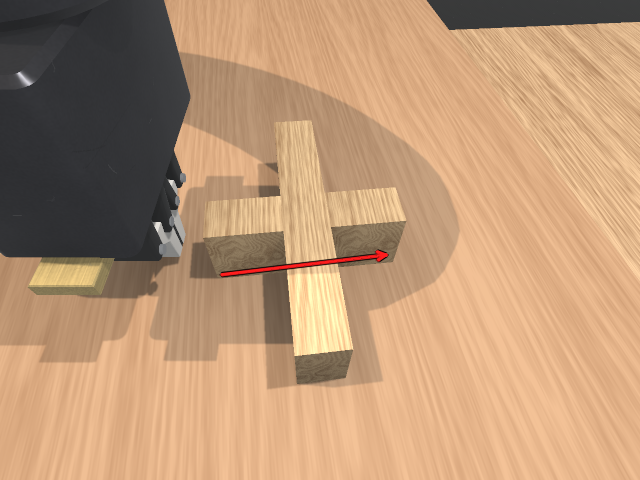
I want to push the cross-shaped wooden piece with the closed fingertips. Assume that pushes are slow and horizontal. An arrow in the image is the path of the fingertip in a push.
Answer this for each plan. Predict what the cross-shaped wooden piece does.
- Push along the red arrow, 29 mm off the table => It slides, and turns counterclockwise by about 40° (seen from above).
